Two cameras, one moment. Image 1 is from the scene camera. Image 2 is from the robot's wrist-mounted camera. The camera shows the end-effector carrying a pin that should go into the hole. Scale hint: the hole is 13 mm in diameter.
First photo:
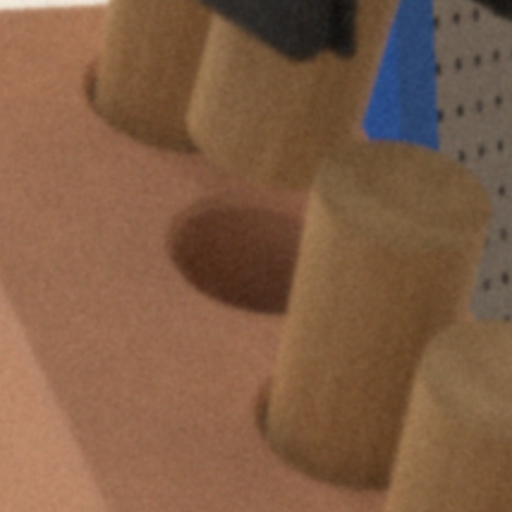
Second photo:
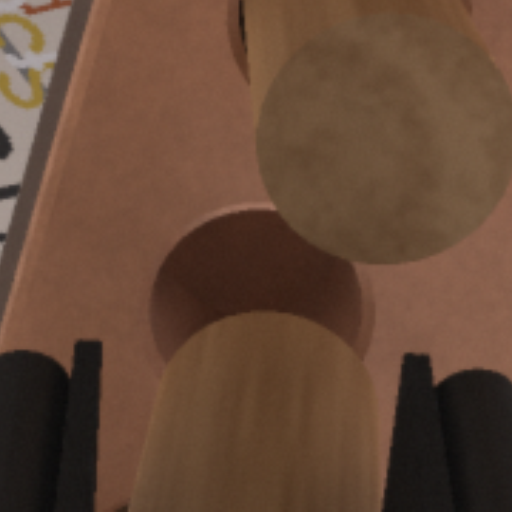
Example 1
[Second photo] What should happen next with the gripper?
Swing the pin's tail end 6° right, pivoting on its leading end. Shift the pin 1.1 mm towards the camera. Then guide it straight in.
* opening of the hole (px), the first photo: (260, 253)
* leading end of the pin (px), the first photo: (269, 138)
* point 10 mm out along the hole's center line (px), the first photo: (280, 147)
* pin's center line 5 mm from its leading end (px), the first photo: (285, 82)
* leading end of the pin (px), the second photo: (266, 416)
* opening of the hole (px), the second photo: (256, 315)
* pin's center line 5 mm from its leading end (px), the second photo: (261, 464)
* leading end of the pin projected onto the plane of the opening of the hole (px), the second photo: (260, 332)
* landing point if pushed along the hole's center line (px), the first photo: (249, 245)
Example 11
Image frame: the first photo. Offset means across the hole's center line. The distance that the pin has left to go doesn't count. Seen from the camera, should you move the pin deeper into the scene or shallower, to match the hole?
Shallower
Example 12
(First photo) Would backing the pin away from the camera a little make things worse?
Yes
